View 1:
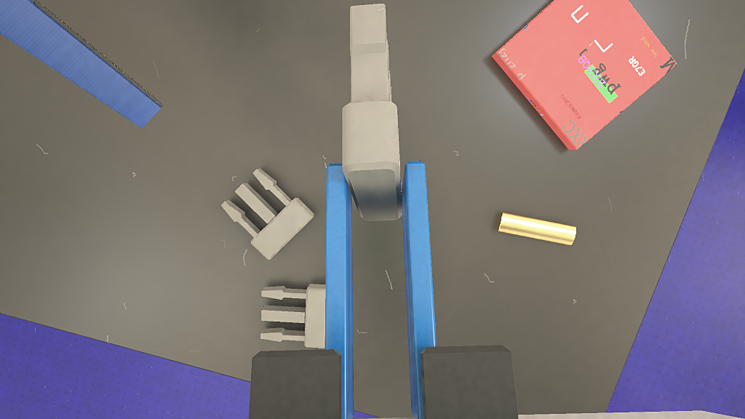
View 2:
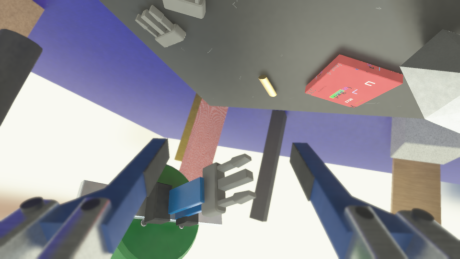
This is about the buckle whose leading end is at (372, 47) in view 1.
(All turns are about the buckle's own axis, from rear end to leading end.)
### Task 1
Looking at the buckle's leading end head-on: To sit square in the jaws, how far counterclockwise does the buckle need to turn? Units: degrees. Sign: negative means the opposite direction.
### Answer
4

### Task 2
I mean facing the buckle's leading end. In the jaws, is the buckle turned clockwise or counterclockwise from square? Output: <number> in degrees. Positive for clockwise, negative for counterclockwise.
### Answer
4

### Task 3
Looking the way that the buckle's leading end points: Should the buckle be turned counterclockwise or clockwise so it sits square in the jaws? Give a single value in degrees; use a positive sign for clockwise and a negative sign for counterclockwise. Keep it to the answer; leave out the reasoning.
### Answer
4
